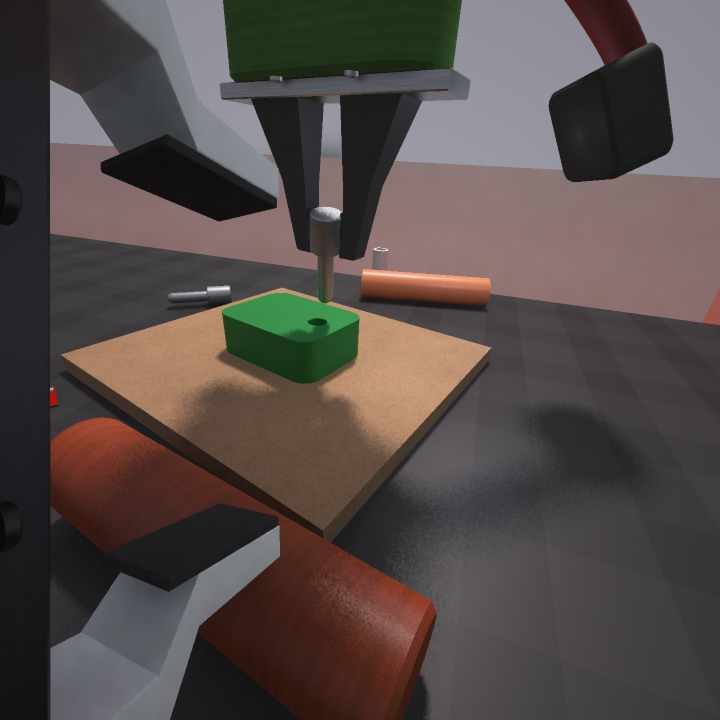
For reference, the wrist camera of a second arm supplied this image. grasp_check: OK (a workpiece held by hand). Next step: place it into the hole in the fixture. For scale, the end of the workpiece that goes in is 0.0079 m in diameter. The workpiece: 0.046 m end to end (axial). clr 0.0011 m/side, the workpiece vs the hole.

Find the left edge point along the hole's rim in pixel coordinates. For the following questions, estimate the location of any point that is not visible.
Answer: (307, 321)
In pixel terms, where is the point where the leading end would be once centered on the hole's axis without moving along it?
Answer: (317, 302)
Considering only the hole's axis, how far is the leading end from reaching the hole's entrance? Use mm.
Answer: 10.6 mm
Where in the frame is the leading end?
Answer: (324, 301)
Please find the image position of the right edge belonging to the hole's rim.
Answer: (327, 321)
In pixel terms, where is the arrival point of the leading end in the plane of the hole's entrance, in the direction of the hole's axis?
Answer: (324, 320)
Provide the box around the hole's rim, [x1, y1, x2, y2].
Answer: [307, 318, 327, 325]
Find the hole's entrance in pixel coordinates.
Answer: (317, 321)
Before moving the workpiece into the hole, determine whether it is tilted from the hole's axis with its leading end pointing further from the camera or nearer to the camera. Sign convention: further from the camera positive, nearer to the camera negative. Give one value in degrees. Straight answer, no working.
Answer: +16
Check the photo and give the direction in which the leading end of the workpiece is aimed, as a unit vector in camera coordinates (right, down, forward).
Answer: [-0.08, 0.72, 0.69]
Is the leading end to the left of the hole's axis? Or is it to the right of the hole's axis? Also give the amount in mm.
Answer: 3.9 mm right
